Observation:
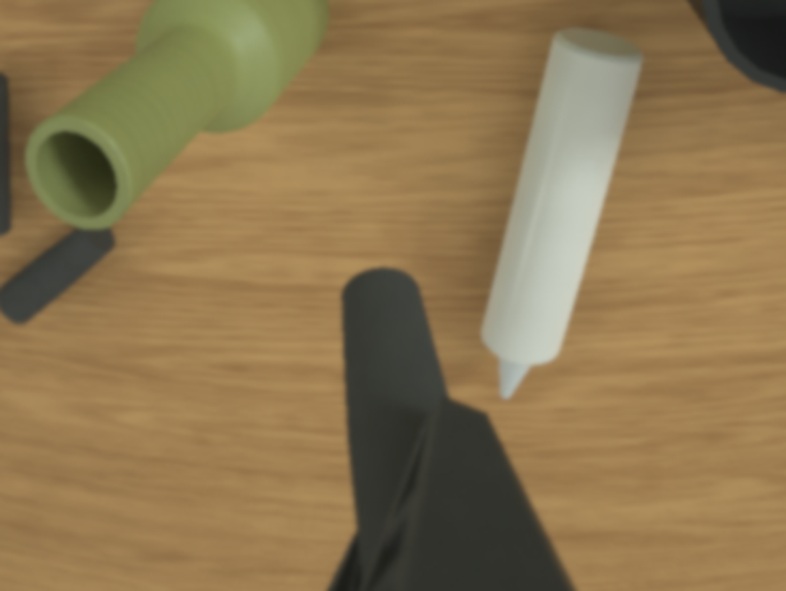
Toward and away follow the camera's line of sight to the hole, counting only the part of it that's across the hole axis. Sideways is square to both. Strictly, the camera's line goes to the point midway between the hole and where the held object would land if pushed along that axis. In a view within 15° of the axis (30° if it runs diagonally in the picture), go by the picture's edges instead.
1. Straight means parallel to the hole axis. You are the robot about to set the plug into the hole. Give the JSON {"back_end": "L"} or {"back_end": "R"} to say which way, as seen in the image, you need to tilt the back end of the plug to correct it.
{"back_end": "L"}
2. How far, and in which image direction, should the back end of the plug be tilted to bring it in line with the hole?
19° to the left
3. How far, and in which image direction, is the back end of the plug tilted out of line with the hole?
19° to the right
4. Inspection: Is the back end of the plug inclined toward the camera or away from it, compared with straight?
The back end is inclined 2° away from the camera.
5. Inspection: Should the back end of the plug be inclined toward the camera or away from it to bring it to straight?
The back end should be inclined 2° toward the camera.
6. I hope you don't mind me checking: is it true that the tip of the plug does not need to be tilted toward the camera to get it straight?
Yes
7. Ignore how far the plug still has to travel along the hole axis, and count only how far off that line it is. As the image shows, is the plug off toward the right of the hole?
Yes
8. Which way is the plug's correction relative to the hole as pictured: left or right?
Left
